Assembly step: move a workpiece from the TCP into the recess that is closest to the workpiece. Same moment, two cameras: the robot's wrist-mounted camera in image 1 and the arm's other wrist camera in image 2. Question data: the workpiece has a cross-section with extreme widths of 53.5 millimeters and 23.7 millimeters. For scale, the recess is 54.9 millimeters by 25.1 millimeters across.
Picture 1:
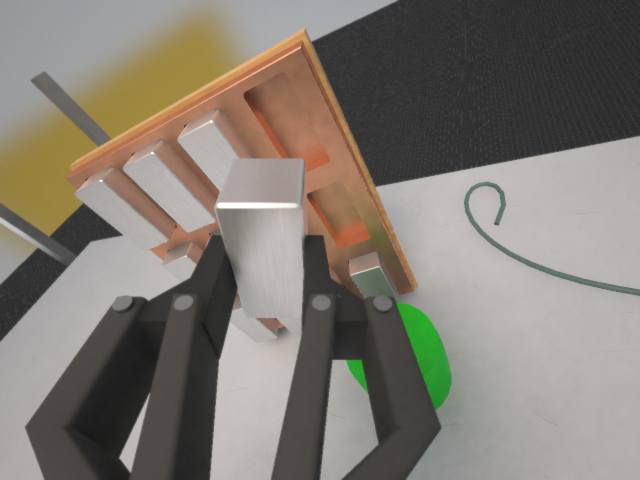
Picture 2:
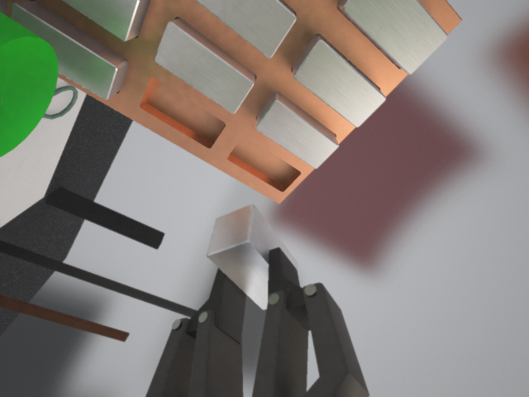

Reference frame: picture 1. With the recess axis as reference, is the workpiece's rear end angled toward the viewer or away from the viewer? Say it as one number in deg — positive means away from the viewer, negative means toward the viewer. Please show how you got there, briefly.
If it were straight, the workpiece would be seen about 41° from end-on
It's seen about 41° from end-on
Its rear end leans 41 - 41 = 0°
Answer: 0

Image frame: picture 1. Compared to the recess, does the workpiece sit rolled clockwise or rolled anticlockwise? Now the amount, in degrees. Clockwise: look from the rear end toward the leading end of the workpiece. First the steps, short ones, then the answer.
Across its leading end, its midline runs from (246, 221) to (305, 221)
Matched to the recess, that would run from (251, 231) to (302, 211)
So it's rolled about 26° clockwise
Answer: Clockwise, 26°
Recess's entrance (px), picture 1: (289, 130)
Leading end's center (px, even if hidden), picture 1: (276, 221)
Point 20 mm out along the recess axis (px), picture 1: (287, 148)
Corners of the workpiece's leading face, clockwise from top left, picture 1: (233, 159), (303, 159), (307, 268), (255, 268)
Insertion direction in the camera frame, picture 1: [0.00, -0.69, 0.72]
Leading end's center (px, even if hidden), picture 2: (259, 242)
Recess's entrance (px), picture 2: (264, 166)
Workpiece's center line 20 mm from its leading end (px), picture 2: (257, 272)
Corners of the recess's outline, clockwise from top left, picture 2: (243, 134), (302, 172), (282, 192), (226, 159)
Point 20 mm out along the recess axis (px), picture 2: (263, 181)
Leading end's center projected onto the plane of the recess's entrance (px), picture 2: (265, 166)
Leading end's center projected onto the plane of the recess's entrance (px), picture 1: (290, 129)
